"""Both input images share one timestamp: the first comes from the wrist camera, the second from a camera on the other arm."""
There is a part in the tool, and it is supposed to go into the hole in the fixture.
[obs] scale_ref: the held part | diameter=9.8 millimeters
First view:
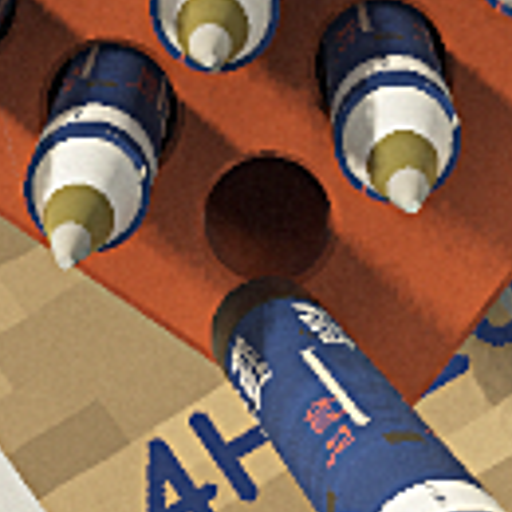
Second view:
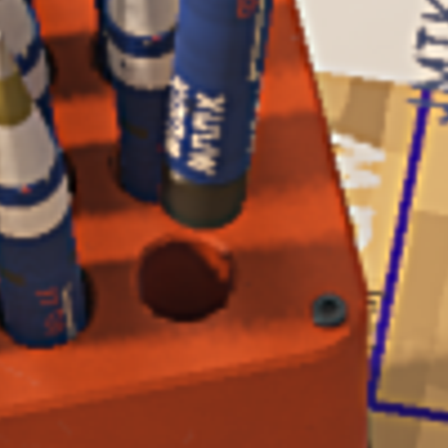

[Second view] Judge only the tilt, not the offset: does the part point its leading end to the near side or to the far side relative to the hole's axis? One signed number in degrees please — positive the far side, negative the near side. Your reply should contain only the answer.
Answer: -8

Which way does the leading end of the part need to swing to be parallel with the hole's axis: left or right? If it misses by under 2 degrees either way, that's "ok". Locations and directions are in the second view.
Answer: Right

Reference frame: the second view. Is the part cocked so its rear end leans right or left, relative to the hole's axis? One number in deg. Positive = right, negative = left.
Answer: 8

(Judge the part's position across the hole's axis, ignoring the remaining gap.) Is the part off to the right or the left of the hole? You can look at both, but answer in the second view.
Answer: It's off to the right.

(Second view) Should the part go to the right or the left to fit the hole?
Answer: It should go to the left.

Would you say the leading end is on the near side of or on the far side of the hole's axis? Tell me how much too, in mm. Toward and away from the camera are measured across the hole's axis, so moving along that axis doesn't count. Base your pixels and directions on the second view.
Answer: 3.3 mm to the near side

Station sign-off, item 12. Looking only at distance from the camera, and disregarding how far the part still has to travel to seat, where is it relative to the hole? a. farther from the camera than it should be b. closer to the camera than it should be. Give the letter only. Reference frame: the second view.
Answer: b
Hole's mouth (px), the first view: (268, 222)
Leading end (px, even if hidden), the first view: (265, 330)
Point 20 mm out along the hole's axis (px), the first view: (267, 278)
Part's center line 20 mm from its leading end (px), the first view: (315, 395)
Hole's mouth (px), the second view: (184, 277)
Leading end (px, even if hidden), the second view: (201, 204)
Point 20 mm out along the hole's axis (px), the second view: (176, 187)
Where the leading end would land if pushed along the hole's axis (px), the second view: (208, 298)
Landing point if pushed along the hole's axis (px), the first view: (266, 267)
